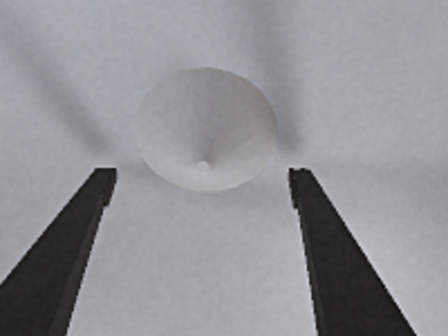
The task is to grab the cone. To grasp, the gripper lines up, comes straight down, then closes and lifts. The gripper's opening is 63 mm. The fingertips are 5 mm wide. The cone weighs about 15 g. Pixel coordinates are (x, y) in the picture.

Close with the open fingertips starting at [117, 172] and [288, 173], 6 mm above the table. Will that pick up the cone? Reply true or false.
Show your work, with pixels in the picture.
Way in: clear.
The fingers overlap it by 8 mm from their tips.
They meet a corner or a slope.
That's too steep for friction to hold.
Answer: false
